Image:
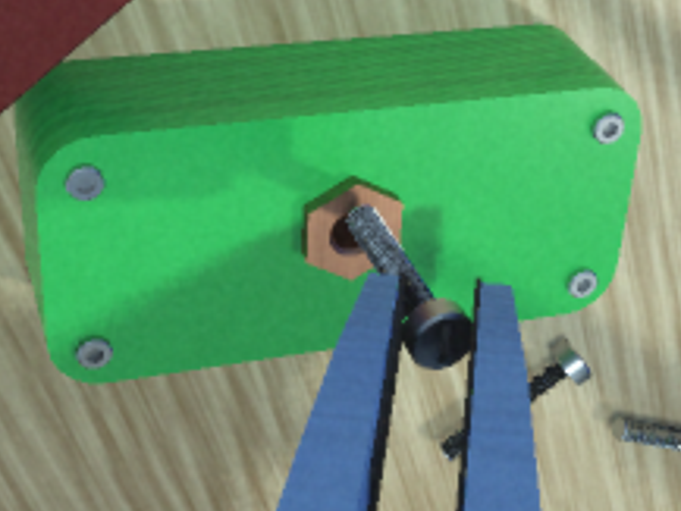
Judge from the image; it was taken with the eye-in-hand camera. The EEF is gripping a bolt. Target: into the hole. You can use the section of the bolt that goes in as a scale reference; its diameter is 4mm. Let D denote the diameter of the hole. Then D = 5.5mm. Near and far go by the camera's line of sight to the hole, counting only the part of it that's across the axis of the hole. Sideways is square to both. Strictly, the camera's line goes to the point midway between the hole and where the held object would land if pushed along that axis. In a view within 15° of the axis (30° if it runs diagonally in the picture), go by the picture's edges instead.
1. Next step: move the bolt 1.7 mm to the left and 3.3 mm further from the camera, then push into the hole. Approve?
Yes. It's already straight, so go ahead.
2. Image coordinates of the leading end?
(361, 218)
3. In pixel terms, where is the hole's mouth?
(354, 233)
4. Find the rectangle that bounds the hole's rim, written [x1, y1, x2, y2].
[333, 214, 375, 252]
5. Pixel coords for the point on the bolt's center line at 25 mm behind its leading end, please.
(438, 335)
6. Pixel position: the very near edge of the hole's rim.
(345, 217)
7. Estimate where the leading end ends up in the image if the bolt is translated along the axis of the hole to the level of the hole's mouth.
(355, 207)
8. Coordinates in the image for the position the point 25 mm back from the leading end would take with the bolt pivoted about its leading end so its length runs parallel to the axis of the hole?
(433, 335)
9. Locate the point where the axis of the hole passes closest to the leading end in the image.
(360, 243)
